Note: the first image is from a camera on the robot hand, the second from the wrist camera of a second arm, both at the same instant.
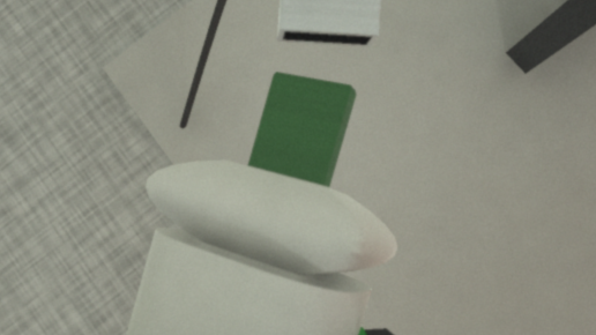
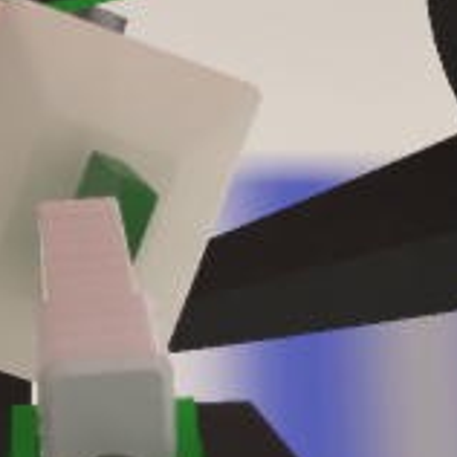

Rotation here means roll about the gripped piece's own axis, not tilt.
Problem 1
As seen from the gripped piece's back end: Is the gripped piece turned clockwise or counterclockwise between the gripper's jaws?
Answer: Counterclockwise

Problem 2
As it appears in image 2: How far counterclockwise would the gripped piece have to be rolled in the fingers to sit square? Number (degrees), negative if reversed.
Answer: 26.6

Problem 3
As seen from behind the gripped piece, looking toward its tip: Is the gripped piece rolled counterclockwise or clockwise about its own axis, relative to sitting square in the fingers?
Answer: Counterclockwise
